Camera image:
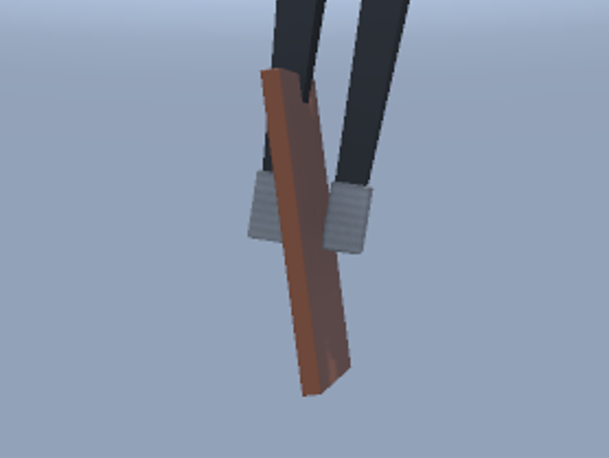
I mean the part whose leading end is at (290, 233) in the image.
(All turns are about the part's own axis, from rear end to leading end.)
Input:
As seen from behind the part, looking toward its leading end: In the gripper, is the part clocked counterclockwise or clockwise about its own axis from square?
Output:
clockwise

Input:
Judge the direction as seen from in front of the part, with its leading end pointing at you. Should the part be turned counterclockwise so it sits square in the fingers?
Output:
no

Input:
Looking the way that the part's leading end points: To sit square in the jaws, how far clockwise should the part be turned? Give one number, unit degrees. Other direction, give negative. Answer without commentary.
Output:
-16

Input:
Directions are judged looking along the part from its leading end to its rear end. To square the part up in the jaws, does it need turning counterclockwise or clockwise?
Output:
clockwise
